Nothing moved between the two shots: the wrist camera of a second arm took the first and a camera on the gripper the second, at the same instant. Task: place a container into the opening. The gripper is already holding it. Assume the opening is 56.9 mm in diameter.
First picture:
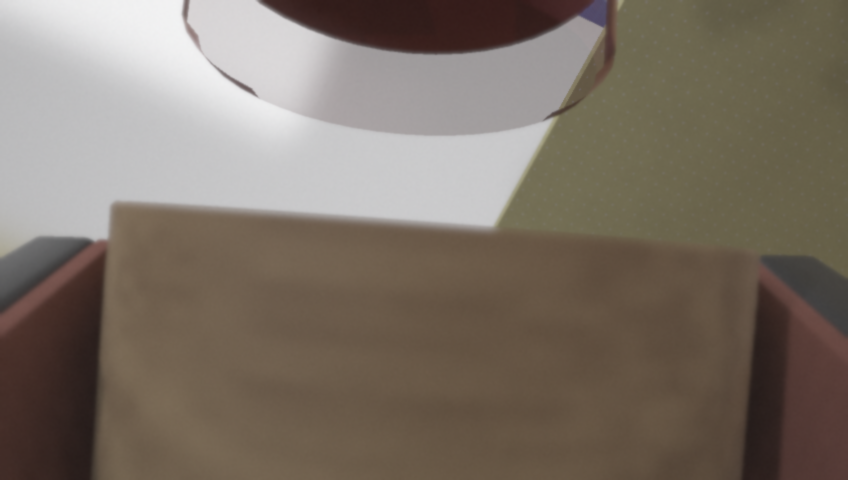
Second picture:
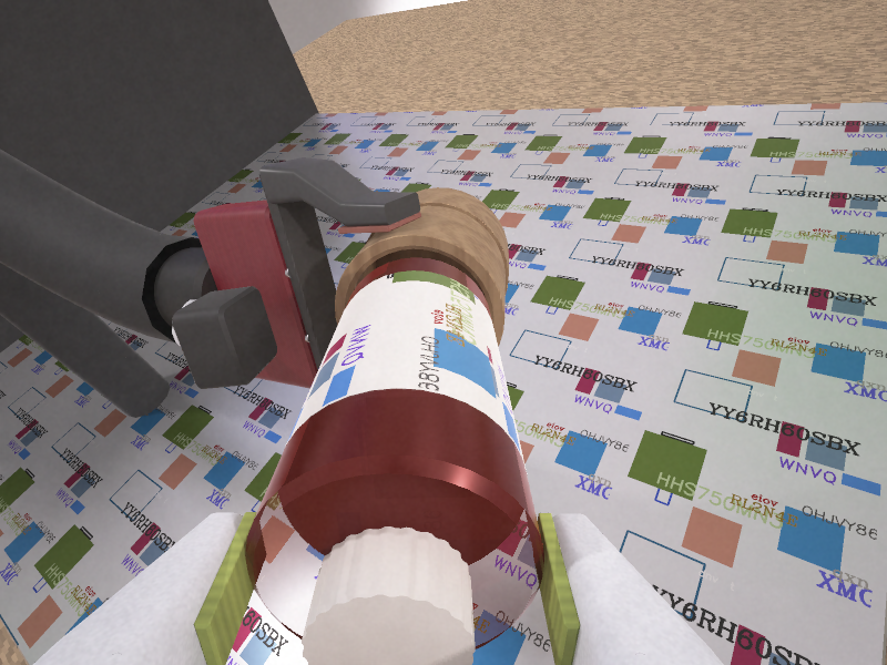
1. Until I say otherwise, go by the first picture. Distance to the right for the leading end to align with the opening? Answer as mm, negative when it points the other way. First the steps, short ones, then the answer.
Leading end at (399, 79), opening at (432, 226)
Gap along the axis ≈ 18.6 mm
Pushed straight in, it lands at (388, 223)
Its miss has a component of 43.8 px to the left
Scale that way ≈ 7.94 px/mm
Offset = 43.8 / 7.94 = 5.5 mm
So: 5.5
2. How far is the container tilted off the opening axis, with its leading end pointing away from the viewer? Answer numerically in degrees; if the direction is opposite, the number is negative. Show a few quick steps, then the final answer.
Leading end at (399, 79)
10 mm back along its center line: (405, 6)
If it were straight, that would be at (405, 2)
The difference has a component of 3.8 px away from the viewer
At about 3.0 px/mm, that's 3.8 / 3.0 = 1.3 mm
Its rear end leans asin(1.3 / 10) = 7° that way, so its leading end points toward the viewer
So: -7
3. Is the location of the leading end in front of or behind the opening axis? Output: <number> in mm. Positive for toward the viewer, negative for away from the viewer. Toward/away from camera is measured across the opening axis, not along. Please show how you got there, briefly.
The first picture: leading end at (399, 79), opening at (432, 226)
The second picture: leading end at (418, 325), opening at (418, 318)
Let g be the gap along the axis, d the offset away from the first picture's camera, and s the offset to the right in the first picture
s ≈ -5.5 mm
In the first picture it looks 18.6 mm out along the axis: 1.0 g - 0.01 d = 18.6
In the second picture it looks 1.0 mm across the axis (right is positive): 0.86 d + 0.52 s = 1.0
Solving: g = 18.6 mm, d = 4.5 mm
So: -4.5
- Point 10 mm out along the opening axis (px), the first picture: (438, 144)
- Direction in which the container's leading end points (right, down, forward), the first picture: [-0.08, 0.99, -0.11]
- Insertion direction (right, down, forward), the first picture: [-0.08, 1.00, 0.02]
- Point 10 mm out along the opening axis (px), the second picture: (413, 329)
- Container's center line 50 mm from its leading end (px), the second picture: (411, 405)
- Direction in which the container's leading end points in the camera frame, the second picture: [-0.01, -0.43, 0.90]
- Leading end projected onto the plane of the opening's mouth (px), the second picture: (426, 304)
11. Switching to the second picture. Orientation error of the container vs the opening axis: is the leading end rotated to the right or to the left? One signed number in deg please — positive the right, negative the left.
-6
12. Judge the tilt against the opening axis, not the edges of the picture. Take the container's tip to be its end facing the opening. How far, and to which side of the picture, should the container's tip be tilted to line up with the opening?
6° to the right
